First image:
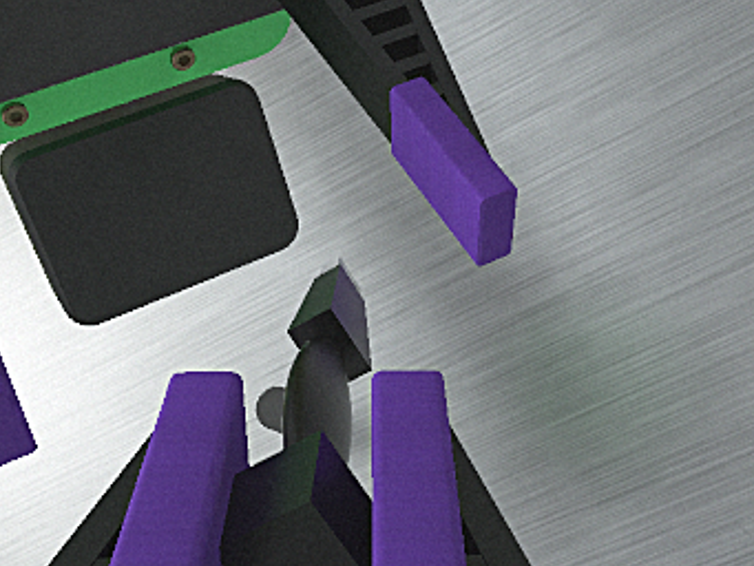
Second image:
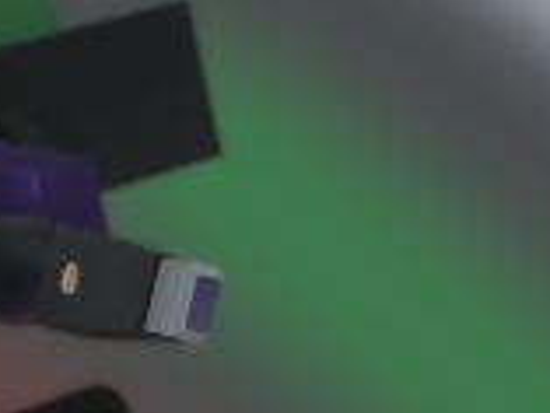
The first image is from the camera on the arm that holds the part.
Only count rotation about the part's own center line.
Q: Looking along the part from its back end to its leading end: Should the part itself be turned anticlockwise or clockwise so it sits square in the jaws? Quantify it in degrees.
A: Clockwise, 31°
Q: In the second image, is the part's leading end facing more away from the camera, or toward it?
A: Toward
